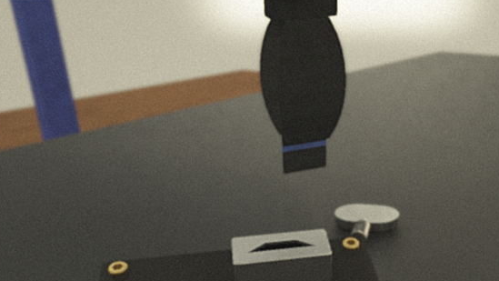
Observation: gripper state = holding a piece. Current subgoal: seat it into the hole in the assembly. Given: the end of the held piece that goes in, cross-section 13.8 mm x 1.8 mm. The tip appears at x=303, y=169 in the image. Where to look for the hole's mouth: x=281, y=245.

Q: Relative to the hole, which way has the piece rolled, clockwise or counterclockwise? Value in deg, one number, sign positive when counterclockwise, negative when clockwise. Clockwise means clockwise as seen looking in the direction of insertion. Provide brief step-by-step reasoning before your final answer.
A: Across its tip, its midline runs from x=284, y=172 to x=323, y=165
Matched to the hole, that would run from x=282, y=170 to x=324, y=168
So it's rolled about 13° counterclockwise
=> 13

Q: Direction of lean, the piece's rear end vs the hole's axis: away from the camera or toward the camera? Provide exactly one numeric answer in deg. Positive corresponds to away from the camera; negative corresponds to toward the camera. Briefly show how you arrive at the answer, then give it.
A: If it were straight, the piece would be seen about 58° from end-on
It's seen about 64° from end-on
Its rear end leans 64 - 58 = 6° away from the camera, so its tip points toward the camera
=> 6

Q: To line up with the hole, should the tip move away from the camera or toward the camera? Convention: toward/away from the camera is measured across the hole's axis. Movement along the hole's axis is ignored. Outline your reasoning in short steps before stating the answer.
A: Tip at x=303, y=169, hole at x=281, y=245
Gap along the axis ≈ 17.6 mm
Pushed straight in, it lands at x=304, y=216
Its miss has a component of 28.2 px away from the camera
Scale that way ≈ 2.0 px/mm
Offset = 28.2 / 2.0 = 14.1 mm
=> Toward

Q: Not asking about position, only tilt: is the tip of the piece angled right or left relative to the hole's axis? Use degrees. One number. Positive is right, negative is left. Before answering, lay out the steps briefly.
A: Tip at x=303, y=169
30 mm back along its center line: x=302, y=70
If it were straight, that would be at x=303, y=73
The difference has a component of 0.4 px left
At about 3.73 px/mm, that's 0.4 / 3.73 = 0.1 mm
Its rear end leans asin(0.1 / 30) = 0° that way
=> 0
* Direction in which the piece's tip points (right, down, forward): [-0.04, 0.85, 0.53]
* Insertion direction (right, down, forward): [-0.06, 0.80, 0.60]
